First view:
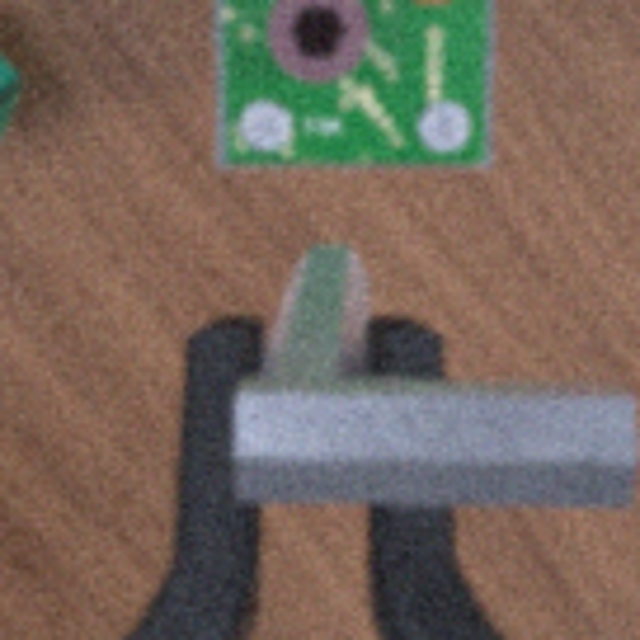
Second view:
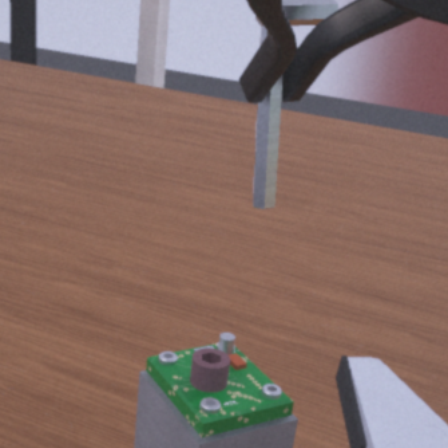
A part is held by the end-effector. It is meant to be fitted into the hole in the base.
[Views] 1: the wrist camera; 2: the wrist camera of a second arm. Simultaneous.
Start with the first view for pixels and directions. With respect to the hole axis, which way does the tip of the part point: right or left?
right
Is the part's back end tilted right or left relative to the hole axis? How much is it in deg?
2° left
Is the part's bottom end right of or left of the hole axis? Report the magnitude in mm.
1.6 mm right
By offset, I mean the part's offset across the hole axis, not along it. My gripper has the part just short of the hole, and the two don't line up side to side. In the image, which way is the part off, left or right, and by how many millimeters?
Right, 1.6 mm
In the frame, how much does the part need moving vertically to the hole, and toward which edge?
14.9 mm, toward the top edge
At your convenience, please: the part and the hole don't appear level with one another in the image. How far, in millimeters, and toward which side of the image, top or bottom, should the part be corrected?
Toward the top, 14.9 mm
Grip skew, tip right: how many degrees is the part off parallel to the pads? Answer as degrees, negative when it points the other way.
2
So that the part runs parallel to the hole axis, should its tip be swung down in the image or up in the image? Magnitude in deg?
6° up
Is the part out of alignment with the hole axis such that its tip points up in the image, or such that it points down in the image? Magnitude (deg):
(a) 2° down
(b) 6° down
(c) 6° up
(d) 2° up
b
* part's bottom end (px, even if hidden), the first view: [329, 278]
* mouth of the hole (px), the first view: [318, 32]
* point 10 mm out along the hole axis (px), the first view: [317, 42]
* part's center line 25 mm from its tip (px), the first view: [319, 338]
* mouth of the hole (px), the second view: [211, 358]
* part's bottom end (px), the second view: [263, 206]
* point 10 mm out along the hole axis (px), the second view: [214, 331]
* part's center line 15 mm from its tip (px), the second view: [266, 153]
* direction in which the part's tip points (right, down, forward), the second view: [0.01, 0.92, 0.38]
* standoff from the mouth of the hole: 58.7 mm
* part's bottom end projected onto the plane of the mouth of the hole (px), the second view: [239, 380]
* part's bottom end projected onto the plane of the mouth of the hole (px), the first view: [331, 149]
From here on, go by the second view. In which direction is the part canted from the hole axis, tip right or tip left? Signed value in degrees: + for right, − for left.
5
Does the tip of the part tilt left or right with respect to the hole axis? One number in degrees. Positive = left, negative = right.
-5
